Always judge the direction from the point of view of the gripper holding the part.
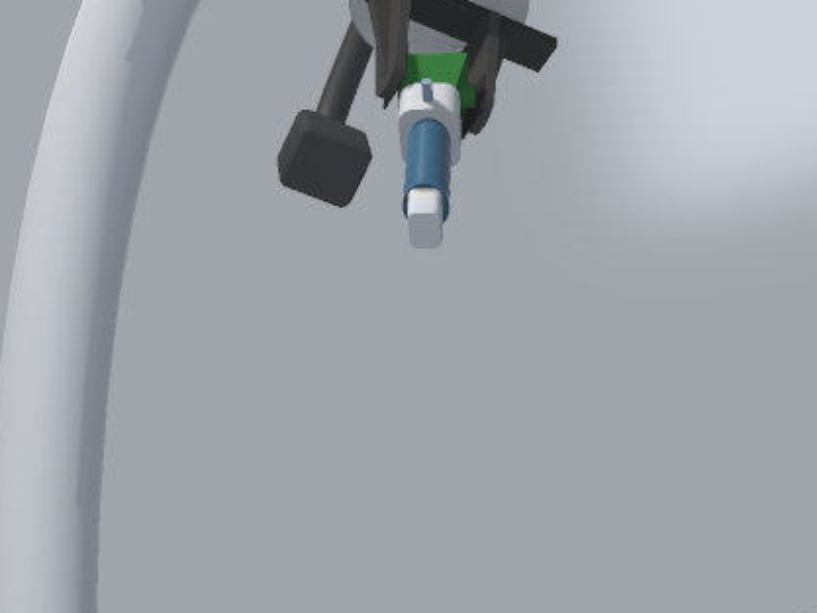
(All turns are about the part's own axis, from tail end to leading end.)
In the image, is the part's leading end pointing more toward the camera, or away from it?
Toward
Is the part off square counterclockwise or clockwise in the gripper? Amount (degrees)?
Clockwise, 29.8 degrees
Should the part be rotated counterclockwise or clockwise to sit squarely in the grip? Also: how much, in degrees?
Counterclockwise, 29.8 degrees
